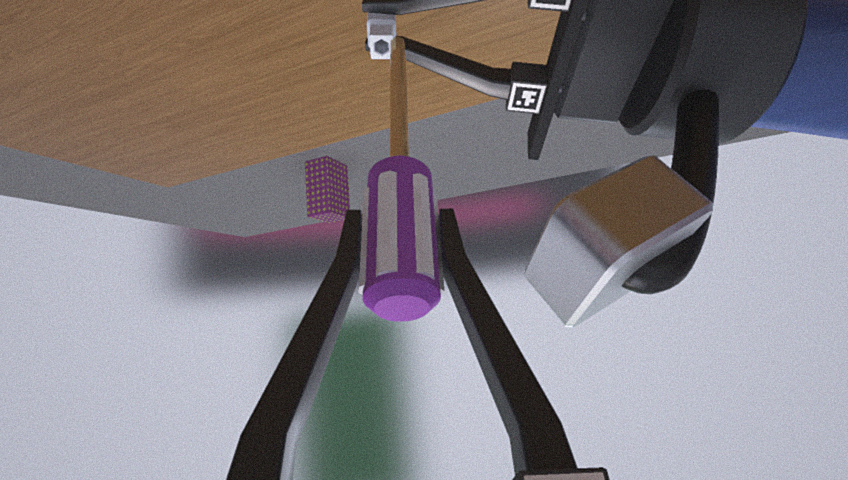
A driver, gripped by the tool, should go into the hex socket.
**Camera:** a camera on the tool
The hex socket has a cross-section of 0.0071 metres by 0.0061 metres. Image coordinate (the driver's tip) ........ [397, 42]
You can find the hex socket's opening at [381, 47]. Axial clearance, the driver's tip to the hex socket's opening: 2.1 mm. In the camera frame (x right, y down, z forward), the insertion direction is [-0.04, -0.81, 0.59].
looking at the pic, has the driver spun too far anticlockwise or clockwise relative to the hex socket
anticlockwise

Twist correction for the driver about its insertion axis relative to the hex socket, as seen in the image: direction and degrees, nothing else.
clockwise 14°

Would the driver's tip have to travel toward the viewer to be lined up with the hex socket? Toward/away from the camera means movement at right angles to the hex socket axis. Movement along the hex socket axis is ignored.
no

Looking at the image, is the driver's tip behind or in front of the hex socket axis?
in front
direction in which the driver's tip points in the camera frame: [-0.04, -0.81, 0.59]
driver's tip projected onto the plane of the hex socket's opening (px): [397, 39]
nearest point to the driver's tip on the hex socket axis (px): [381, 50]
